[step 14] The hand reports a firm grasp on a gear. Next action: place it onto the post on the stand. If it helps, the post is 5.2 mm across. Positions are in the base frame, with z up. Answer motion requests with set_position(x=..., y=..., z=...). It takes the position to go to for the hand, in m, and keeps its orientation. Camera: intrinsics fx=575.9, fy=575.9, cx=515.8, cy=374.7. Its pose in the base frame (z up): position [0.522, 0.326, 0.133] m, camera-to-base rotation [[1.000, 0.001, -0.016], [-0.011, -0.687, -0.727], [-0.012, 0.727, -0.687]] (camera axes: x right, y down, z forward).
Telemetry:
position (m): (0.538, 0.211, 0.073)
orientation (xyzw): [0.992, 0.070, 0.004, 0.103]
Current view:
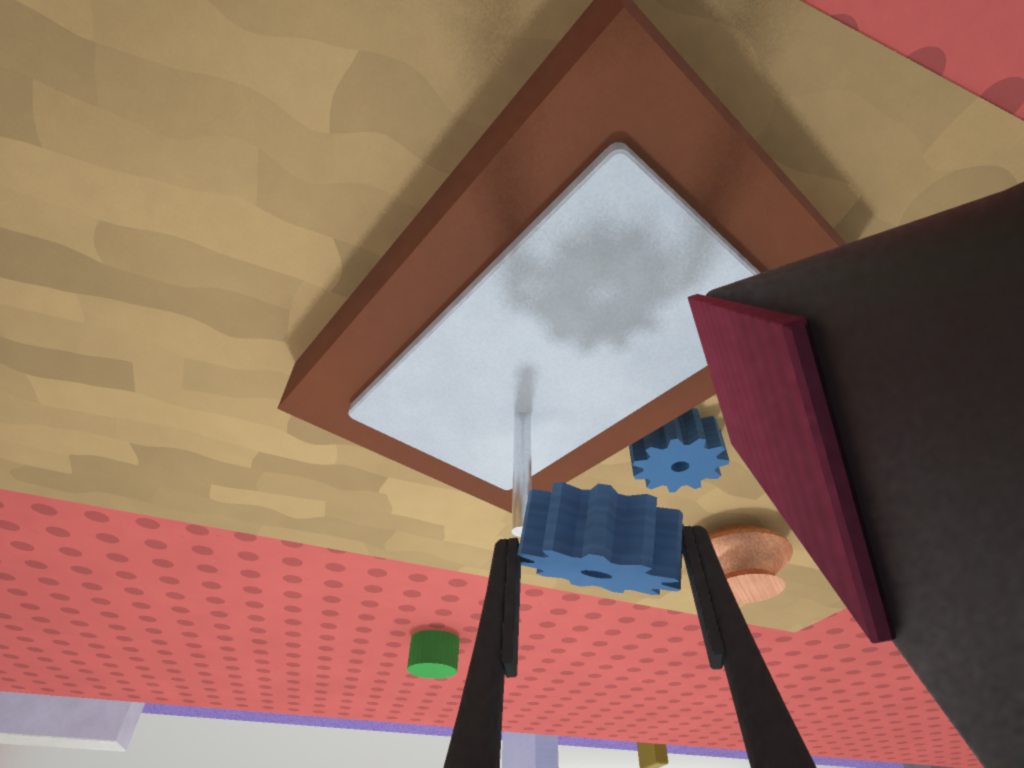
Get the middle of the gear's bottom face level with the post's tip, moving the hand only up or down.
set_position(x=0.538, y=0.211, z=0.067)
